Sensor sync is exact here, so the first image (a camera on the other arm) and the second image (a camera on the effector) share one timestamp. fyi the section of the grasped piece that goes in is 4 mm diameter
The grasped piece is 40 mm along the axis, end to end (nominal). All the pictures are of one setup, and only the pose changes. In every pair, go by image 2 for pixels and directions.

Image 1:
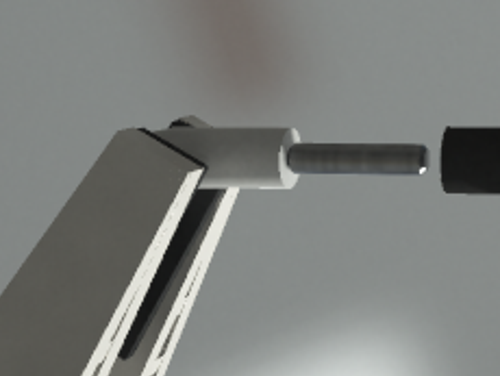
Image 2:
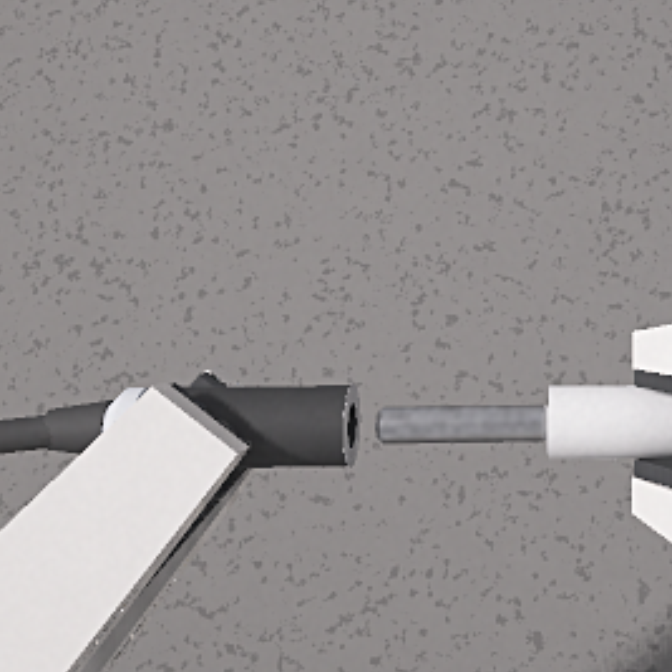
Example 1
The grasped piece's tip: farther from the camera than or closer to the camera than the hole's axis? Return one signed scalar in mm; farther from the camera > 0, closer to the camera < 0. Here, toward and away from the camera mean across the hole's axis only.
0.0
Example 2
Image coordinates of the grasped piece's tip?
[377, 425]
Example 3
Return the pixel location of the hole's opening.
[351, 425]

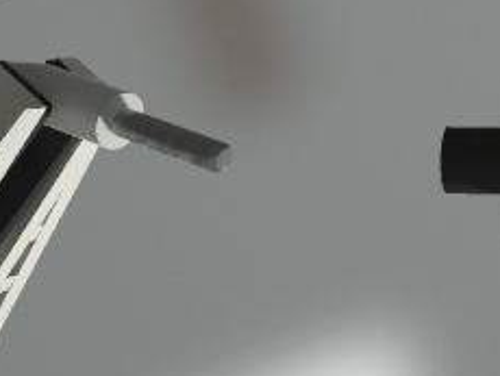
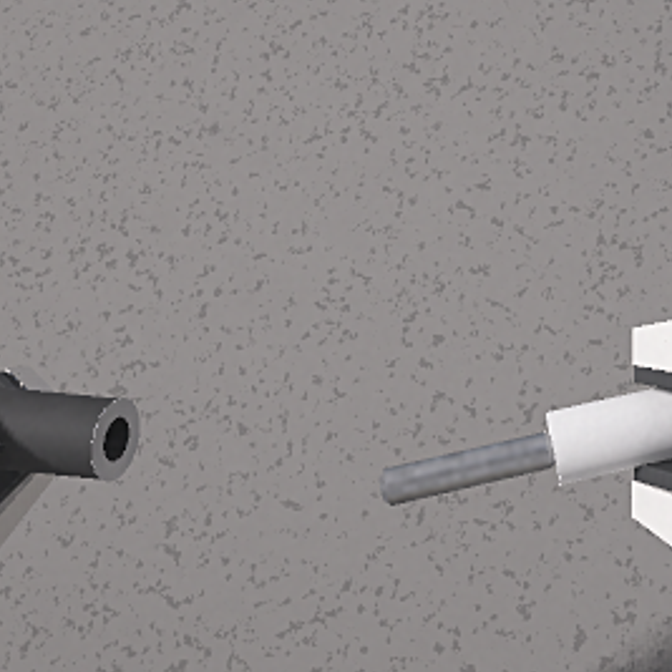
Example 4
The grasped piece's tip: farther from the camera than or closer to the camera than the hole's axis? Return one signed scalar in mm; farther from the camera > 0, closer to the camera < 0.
0.5
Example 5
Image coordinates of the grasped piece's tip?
[381, 488]
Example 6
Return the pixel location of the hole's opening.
[116, 439]

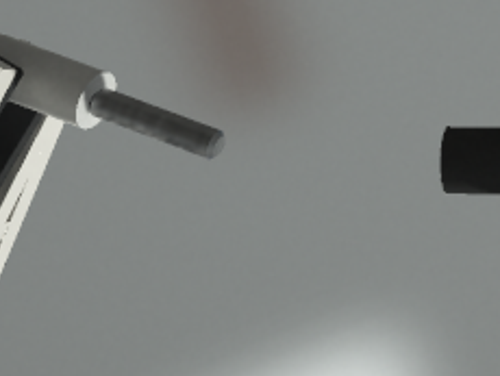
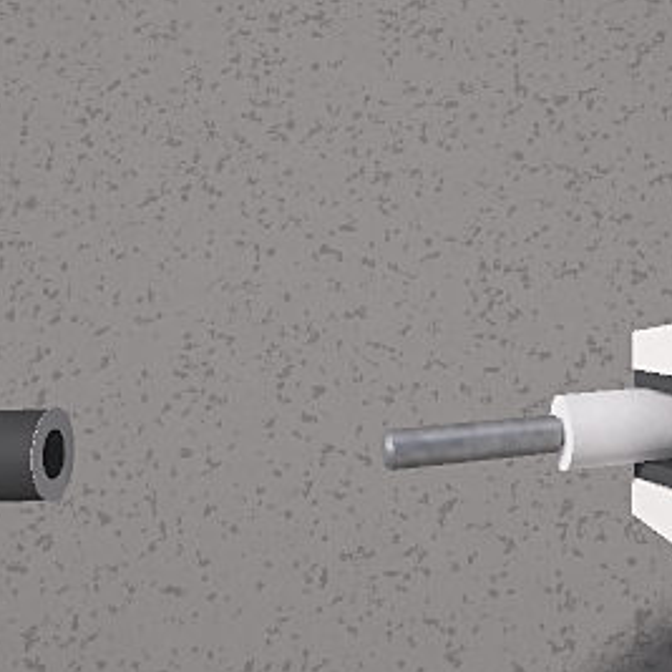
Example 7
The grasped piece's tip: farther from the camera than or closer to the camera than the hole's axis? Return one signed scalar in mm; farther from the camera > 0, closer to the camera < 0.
1.6
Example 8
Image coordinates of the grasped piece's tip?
[383, 450]
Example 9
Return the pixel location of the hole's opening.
[53, 454]

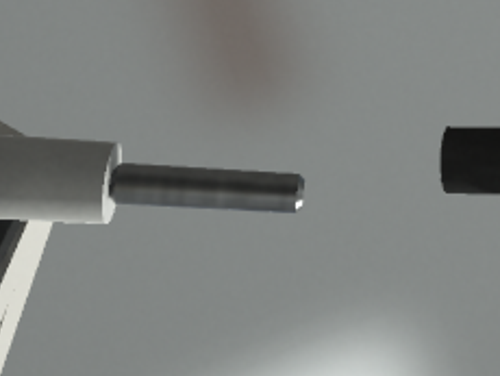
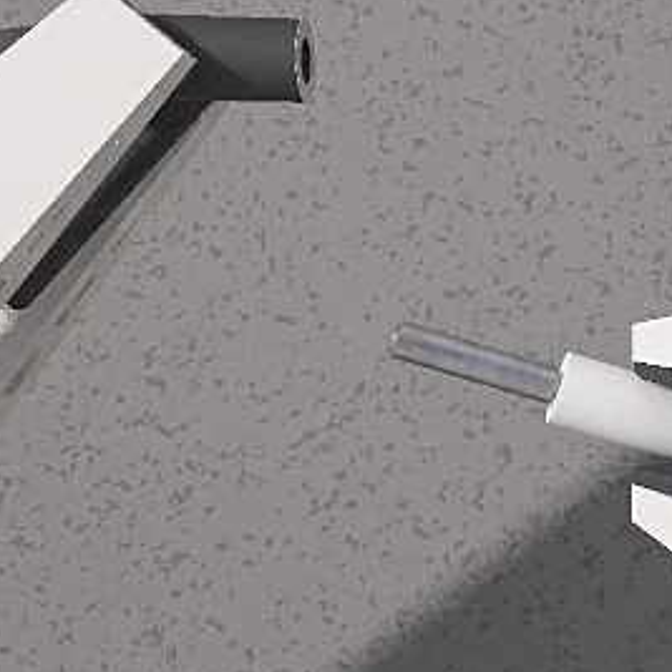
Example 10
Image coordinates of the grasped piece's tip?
[391, 337]
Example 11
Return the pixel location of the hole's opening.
[305, 61]

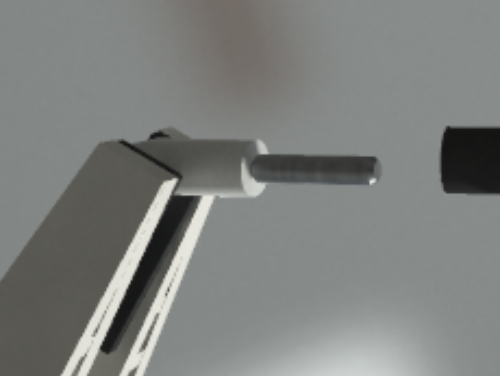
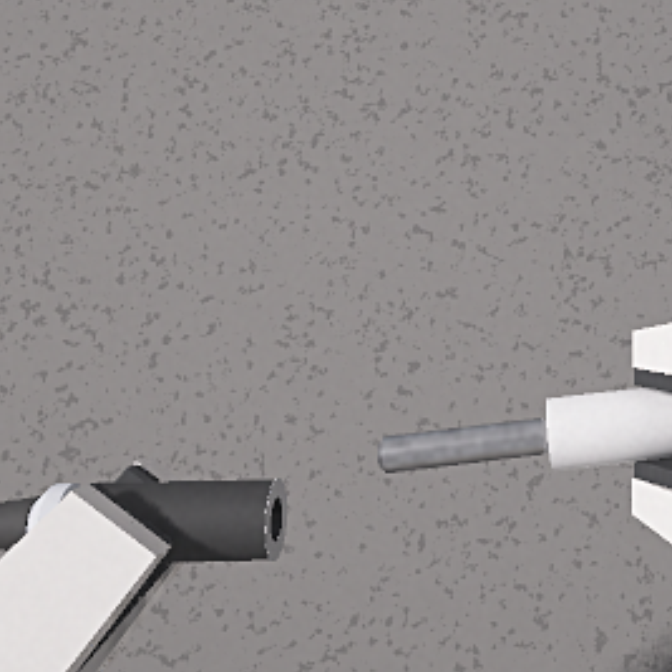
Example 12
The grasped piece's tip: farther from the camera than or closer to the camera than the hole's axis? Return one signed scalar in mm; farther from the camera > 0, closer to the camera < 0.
-4.0
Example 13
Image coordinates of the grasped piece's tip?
[379, 455]
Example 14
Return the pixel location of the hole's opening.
[276, 519]

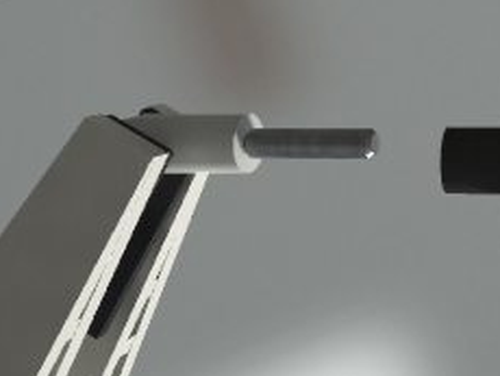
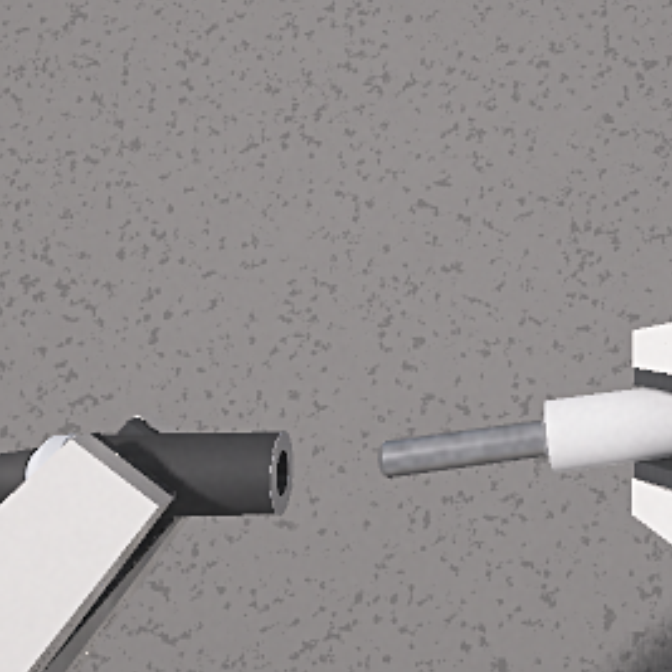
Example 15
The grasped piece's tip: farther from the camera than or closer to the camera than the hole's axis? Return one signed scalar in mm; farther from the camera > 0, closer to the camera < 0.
1.7
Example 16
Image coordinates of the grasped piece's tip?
[380, 460]
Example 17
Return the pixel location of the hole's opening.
[281, 472]
